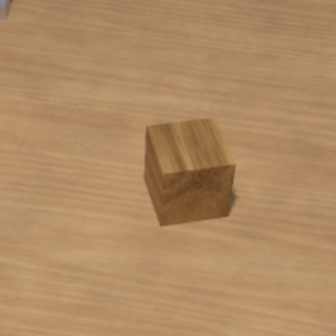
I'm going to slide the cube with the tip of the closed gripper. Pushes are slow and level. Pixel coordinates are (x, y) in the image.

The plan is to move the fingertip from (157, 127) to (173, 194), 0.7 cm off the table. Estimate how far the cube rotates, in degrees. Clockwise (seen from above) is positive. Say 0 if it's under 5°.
-37
